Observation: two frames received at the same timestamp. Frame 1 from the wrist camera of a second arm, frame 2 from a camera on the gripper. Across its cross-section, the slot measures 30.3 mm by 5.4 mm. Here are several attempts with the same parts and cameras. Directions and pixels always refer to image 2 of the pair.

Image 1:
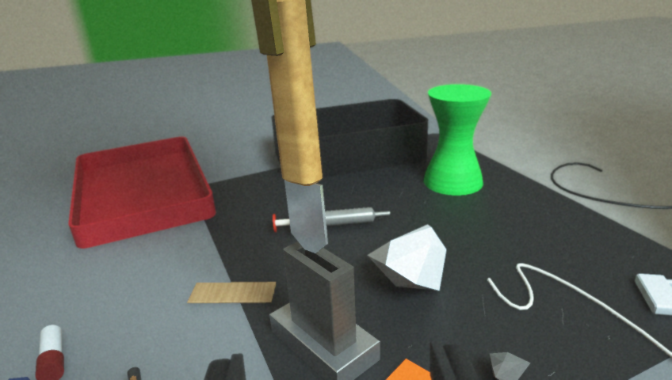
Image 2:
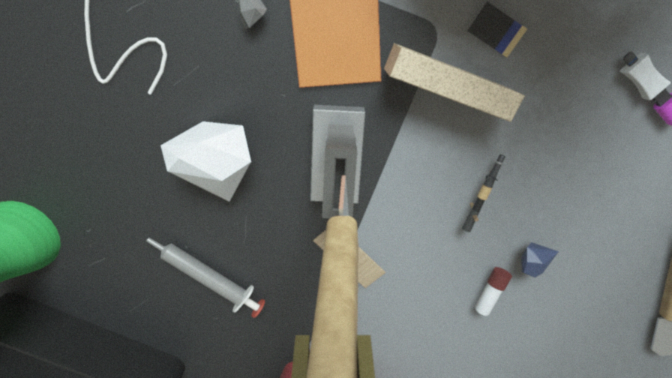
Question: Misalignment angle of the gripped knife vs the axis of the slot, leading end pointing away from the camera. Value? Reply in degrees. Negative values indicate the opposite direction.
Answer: -5

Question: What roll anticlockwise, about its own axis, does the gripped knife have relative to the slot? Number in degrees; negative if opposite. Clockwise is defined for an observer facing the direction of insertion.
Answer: +7

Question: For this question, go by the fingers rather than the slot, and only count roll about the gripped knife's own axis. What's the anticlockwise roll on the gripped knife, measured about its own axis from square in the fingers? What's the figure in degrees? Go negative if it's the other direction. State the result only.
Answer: +5

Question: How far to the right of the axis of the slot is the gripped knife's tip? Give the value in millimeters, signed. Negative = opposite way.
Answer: +3.8

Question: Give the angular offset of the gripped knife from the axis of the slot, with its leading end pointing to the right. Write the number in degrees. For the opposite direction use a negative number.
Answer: +3

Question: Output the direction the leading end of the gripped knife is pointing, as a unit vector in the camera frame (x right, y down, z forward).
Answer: [0.05, -0.47, 0.88]

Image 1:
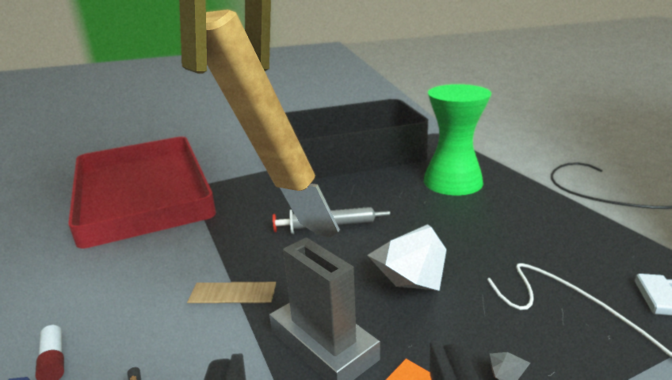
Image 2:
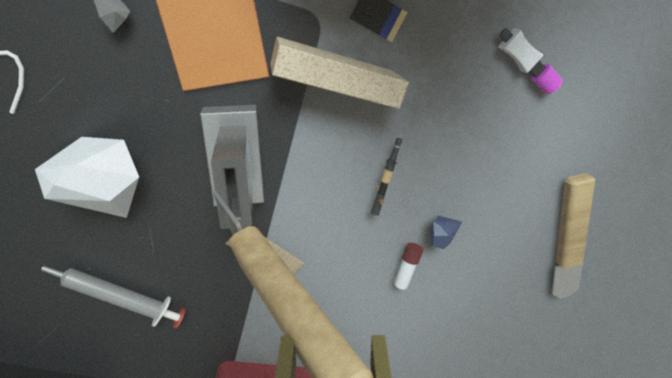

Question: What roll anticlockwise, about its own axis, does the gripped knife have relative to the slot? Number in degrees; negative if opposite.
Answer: +14

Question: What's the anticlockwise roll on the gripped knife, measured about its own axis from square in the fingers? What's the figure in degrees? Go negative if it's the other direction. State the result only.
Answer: +14

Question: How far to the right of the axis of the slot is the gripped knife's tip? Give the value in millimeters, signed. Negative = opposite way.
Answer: -5.9

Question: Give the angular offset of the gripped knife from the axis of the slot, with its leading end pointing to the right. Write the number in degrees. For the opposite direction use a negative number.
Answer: -21

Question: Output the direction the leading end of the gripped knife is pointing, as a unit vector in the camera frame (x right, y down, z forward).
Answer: [-0.52, -0.40, 0.76]

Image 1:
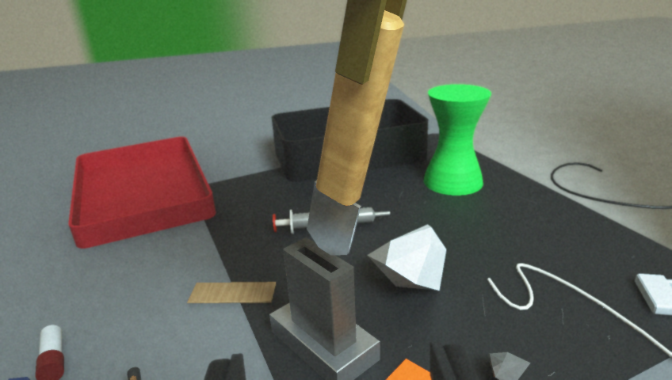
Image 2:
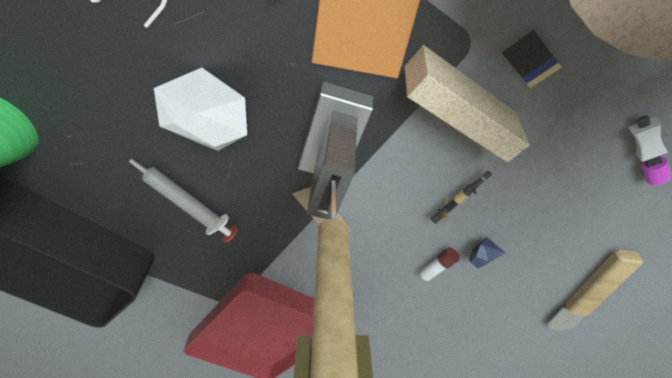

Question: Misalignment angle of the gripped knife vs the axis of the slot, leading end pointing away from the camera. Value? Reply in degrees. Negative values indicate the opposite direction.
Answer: +17

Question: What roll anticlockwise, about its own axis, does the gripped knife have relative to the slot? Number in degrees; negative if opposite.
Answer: +14

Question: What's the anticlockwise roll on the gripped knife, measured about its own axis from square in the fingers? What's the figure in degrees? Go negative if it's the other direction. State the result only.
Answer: -2

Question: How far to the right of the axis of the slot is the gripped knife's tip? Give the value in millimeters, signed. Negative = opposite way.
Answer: +2.0

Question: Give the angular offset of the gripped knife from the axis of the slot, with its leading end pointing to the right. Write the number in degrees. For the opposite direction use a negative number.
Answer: -3

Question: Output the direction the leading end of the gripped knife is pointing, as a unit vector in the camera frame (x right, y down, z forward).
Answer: [-0.01, -0.45, 0.89]
